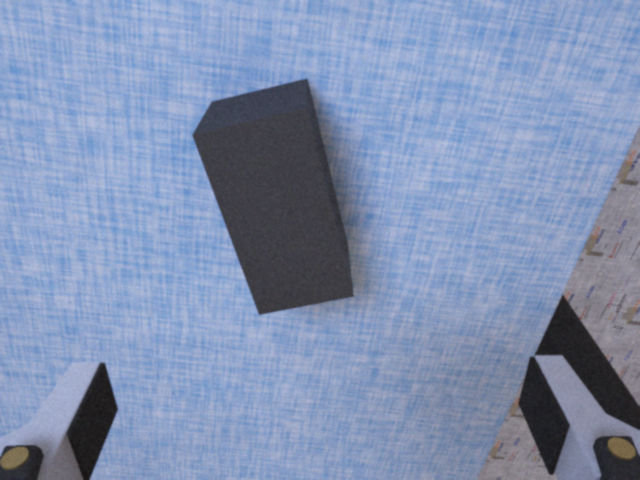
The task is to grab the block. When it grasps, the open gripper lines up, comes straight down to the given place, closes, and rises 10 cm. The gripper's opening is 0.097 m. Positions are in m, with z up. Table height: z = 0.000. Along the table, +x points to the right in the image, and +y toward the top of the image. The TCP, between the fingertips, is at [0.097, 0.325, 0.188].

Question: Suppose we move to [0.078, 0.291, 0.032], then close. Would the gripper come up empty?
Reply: No

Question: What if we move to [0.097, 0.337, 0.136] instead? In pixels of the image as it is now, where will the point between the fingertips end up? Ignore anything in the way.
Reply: [316, 229]

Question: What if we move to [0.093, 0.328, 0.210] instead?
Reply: [298, 454]

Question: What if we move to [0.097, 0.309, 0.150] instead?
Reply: [317, 330]
